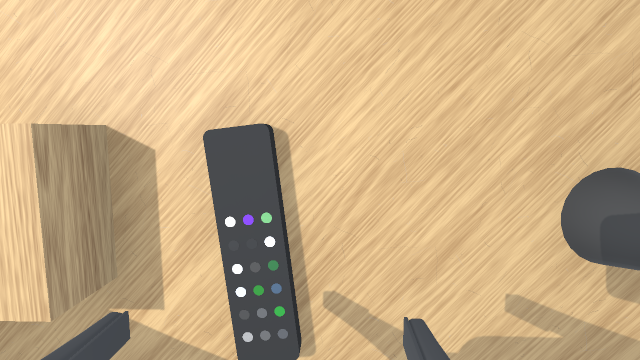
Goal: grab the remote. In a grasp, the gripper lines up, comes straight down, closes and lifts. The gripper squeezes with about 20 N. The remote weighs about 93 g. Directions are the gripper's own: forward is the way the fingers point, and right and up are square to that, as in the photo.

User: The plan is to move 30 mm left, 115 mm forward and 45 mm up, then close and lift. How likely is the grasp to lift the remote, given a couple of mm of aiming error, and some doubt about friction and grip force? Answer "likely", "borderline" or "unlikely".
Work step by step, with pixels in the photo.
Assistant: Open fingertips: [172, 173] and [328, 174]
Their height above the table: 8 mm
Way in: clear.
The fingers overlap it by 9 mm from their tips.
Width at the pads: 43 mm
Once gripped, the pads press on it about 5° from head-on.
Weight: about 93 g
Center of mass: [255, 245], 49 mm horizontally from the middle of where it's gripped
The pads can hold that.
Answer: likely

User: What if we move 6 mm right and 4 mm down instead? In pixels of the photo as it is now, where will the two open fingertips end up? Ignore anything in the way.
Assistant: [144, 334] and [418, 340]

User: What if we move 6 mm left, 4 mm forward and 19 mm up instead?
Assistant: [117, 273] and [387, 278]
